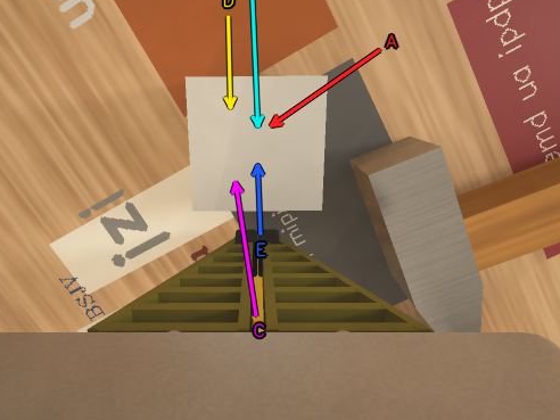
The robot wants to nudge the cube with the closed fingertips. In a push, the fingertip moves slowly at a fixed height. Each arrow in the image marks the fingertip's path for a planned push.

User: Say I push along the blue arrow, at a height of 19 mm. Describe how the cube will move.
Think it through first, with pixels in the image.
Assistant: The push goes from [260, 233] to [257, 165].
In the image, it goes mostly up.
The center of mass is at [256, 137].
The push's line passes through the center of mass.
Pushing up, through the center of mass, slides it with almost no turn.
Answer: It slides along with almost no turn.
